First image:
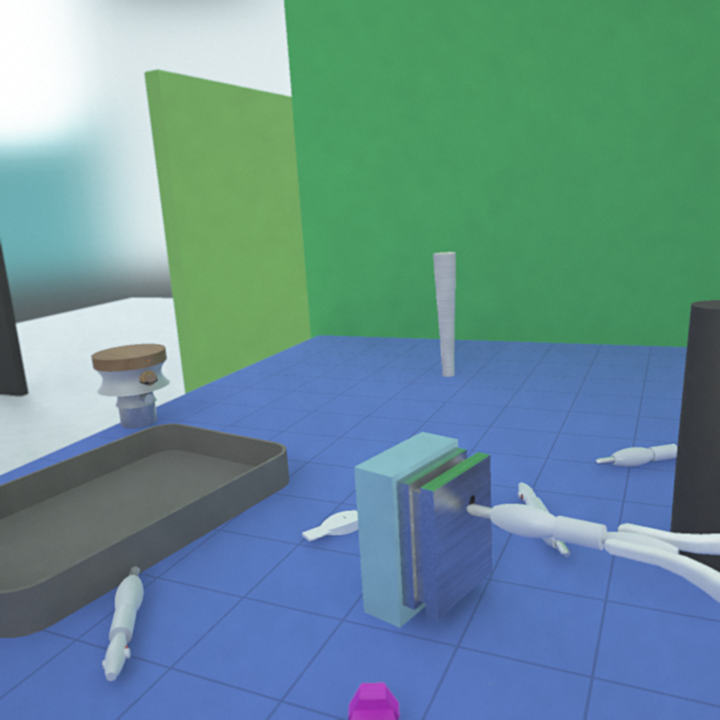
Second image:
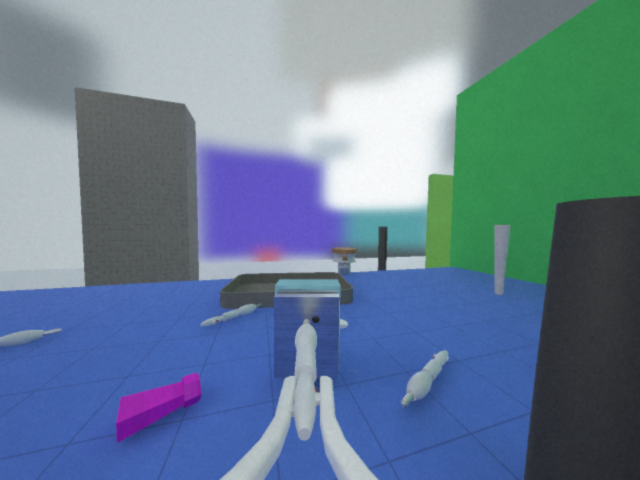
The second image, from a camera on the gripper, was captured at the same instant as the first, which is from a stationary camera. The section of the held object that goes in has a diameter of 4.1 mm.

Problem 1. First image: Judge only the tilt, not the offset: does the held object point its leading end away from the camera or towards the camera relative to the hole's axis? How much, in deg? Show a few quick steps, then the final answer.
Leading end at [468, 508]
50 mm back along its center line: [593, 535]
If it were straight, that would be at [590, 543]
The difference has a component of 0.9 px away from the camera
At about 0.96 px/mm, that's 0.9 / 0.96 = 0.9 mm
Its rear end leans asin(0.9 / 50) = 1° that way, so its leading end points towards the camera
So: towards, 1 degree
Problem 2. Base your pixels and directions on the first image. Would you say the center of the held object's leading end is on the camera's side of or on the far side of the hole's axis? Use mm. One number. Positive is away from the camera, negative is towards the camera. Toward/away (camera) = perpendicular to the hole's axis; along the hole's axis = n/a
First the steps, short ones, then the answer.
The first image: leading end at [468, 508], hole at [472, 501]
The second image: leading end at [306, 321], hole at [315, 319]
Let g be the gap along the axis, d the offset away from the first image's camera, and s the offset downward in the first image
s ≈ 3.3 mm
In the first image it looks -0.8 mm out along the axis: 0.88 g + 0.47 d = -0.8
In the second image it looks -5.9 mm across the axis (right is positive): 0.87 d - 0.49 s = -5.9
Solving: g = 1.7 mm, d = -4.9 mm
So: -4.9
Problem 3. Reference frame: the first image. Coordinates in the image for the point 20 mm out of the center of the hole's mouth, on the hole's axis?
[517, 513]
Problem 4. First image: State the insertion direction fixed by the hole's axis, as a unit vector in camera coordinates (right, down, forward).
[-0.76, -0.11, 0.64]
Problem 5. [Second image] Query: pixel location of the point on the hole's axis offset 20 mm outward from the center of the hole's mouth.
[315, 334]
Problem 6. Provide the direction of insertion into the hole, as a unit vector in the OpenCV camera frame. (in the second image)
[-0.01, -0.05, 1.00]
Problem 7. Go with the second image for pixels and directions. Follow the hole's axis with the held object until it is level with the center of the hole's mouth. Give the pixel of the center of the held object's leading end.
[306, 320]
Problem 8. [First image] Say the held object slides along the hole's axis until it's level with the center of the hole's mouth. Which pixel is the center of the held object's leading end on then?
[464, 507]
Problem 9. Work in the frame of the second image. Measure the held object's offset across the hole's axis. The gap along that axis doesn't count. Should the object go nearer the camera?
Yes
